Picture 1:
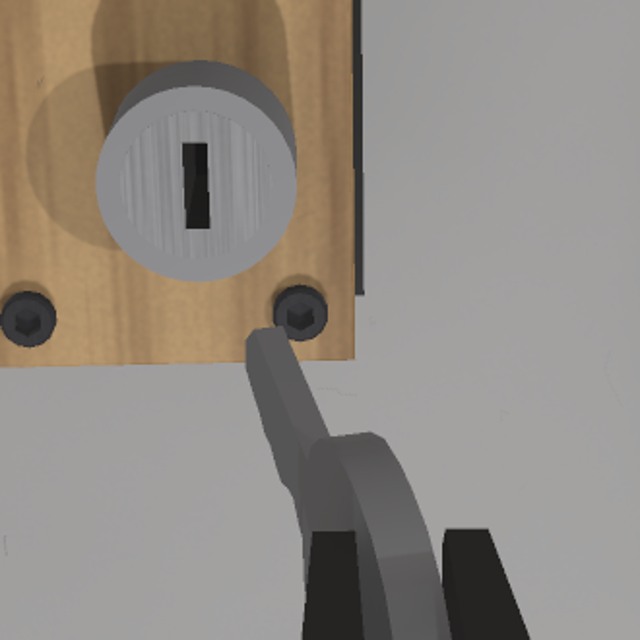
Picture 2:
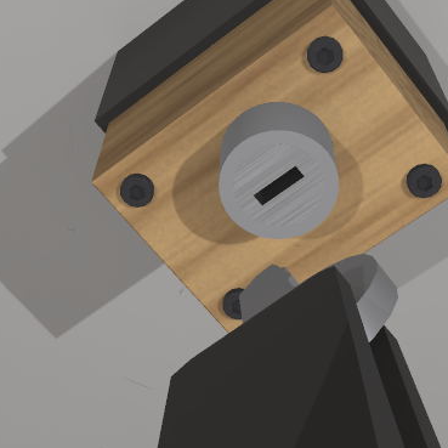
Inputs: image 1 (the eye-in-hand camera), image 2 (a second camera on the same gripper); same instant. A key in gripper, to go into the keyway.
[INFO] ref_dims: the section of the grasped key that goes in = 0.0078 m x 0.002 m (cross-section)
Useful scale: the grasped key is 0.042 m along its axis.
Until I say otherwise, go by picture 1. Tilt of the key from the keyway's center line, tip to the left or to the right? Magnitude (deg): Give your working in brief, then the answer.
Tip at [259, 352]
20 mm back along its center line: [327, 521]
If it were straight, that would be at [254, 466]
The difference has a component of 80.3 px to the right
At about 16.26 px/mm, that's 80.3 / 16.26 = 4.9 mm
Its rear end leans asin(4.9 / 20) = 14° that way, so its tip points to the left
So: Left, 14°

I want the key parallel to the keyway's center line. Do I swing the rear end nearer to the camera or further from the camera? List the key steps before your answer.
Tip at [259, 352]
20 mm back along its center line: [327, 521]
If it were straight, that would be at [254, 466]
The difference has a component of 54.0 px further from the camera
At about 14.85 px/mm, that's 54.0 / 14.85 = 3.6 mm
Its rear end leans asin(3.6 / 20) = 10° that way, so its tip points nearer to the camera
So: Nearer

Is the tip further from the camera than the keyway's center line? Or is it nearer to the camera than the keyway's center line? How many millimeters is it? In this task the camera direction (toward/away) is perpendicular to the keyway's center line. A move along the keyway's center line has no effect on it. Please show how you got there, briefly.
Picture 1: tip at [259, 352], keyway at [196, 186]
Picture 2: tip at [269, 276], keyway at [278, 185]
Let g be the gap along the axis, d the offset away from picture 1's camera, and s the offset to the right in picture 1
s ≈ 6.5 mm
In picture 1 it looks 10.8 mm out along the axis: 0.26 g + 0.96 d - 0.07 s = 10.8
In picture 2 it looks 10.7 mm out along the axis: 0.42 g - 0.39 d - 0.82 s = 10.7
Solving: g = 39.2 mm, d = 1.1 mm
So: Further, 1.1 mm

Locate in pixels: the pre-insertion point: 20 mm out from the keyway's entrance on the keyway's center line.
[184, 250]

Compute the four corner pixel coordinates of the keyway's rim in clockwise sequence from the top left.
[181, 142], [207, 142], [210, 228], [185, 229]

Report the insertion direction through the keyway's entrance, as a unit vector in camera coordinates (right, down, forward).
[0.01, -0.36, 0.93]

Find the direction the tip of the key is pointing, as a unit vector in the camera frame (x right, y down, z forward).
[-0.22, -0.54, 0.82]

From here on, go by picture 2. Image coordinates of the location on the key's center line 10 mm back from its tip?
[274, 295]

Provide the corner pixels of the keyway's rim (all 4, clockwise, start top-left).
[253, 195], [295, 165], [304, 176], [262, 205]

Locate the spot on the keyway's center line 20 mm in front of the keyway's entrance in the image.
[282, 247]

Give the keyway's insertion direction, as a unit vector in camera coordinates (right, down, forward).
[0.03, -0.41, 0.91]

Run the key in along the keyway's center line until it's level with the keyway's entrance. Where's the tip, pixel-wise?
[264, 148]

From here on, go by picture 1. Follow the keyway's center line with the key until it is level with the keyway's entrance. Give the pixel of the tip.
[265, 205]
